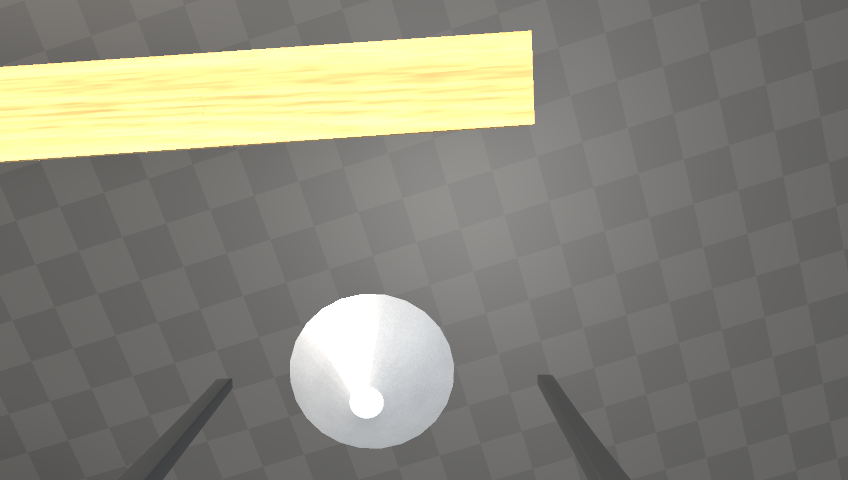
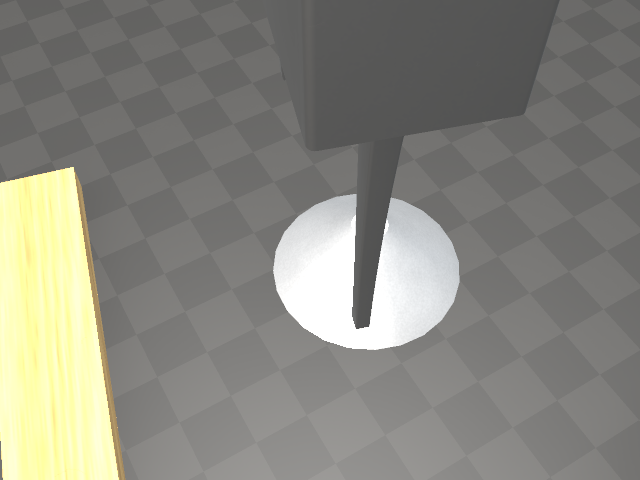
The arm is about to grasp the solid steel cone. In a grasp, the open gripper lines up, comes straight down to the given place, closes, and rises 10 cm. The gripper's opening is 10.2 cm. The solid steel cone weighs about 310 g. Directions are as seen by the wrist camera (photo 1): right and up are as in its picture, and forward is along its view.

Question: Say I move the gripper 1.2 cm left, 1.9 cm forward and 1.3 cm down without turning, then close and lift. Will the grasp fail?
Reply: Yes

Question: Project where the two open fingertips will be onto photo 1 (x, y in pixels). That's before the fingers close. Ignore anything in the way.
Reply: [220, 404] and [494, 400]
